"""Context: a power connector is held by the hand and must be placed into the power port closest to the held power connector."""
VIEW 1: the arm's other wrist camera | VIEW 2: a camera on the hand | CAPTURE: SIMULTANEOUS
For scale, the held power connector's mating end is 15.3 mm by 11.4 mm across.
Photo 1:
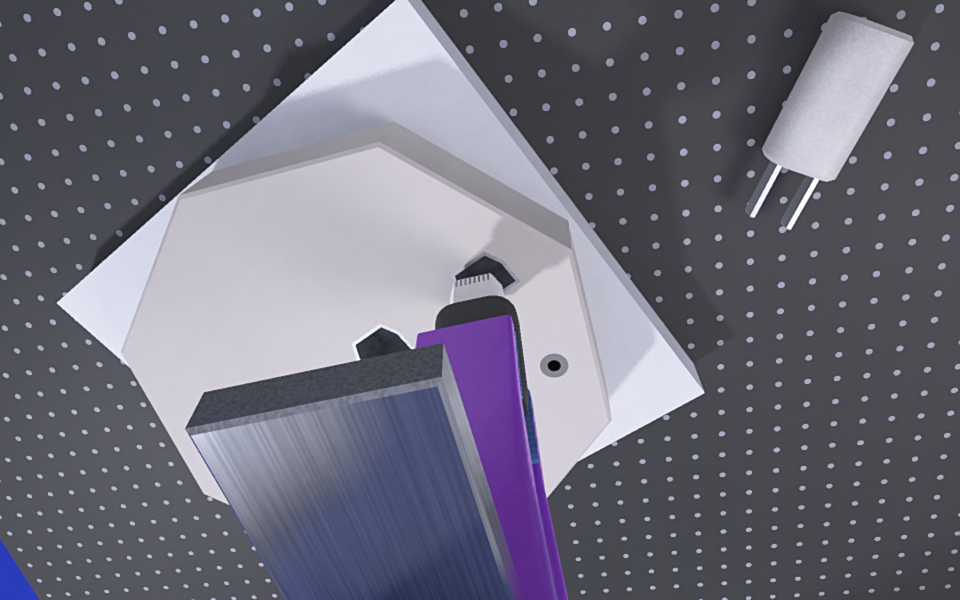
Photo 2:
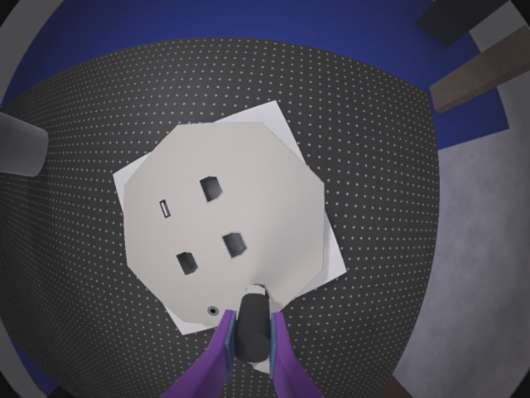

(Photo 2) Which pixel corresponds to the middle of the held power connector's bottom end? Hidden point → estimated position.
(256, 294)
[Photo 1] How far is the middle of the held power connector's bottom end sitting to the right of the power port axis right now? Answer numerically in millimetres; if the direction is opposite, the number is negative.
-1.0
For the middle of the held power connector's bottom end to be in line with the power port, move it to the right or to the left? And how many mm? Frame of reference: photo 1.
1.0 mm right
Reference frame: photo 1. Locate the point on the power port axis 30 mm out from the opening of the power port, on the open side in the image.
(474, 331)
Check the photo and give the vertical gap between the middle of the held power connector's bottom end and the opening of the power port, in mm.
3.6
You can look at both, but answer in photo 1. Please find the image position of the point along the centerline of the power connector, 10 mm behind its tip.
(477, 311)
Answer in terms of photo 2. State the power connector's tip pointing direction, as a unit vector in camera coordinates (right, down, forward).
[0.00, -0.03, 1.00]
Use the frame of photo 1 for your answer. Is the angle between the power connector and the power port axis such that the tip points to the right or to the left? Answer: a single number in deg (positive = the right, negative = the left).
-5.2
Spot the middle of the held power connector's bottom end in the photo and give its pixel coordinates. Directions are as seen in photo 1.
(476, 293)
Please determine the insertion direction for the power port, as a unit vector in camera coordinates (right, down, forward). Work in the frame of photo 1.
[0.07, -0.46, 0.89]
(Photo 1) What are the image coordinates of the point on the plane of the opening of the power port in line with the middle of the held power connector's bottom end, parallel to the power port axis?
(477, 287)
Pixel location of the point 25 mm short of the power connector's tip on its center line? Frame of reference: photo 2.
(254, 315)
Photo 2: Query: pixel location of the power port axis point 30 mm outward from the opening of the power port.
(261, 317)
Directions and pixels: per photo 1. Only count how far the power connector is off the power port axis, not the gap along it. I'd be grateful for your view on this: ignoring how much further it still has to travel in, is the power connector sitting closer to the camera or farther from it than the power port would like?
farther
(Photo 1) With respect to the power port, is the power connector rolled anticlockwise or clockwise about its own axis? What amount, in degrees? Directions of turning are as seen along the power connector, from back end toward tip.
25.0° clockwise
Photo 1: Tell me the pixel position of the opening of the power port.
(482, 280)
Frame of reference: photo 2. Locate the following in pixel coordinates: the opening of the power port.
(259, 295)
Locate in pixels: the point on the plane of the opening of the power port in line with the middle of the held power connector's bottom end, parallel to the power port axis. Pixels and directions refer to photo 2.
(256, 292)
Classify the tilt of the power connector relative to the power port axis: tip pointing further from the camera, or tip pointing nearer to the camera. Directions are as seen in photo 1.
Nearer
